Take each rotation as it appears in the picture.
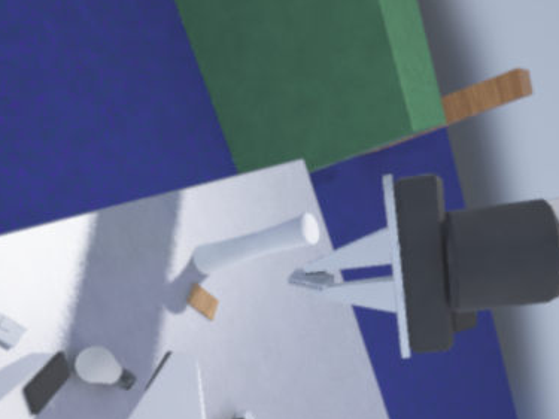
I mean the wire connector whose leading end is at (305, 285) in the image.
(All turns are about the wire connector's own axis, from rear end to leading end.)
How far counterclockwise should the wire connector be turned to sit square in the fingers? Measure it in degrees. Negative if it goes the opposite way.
14.3
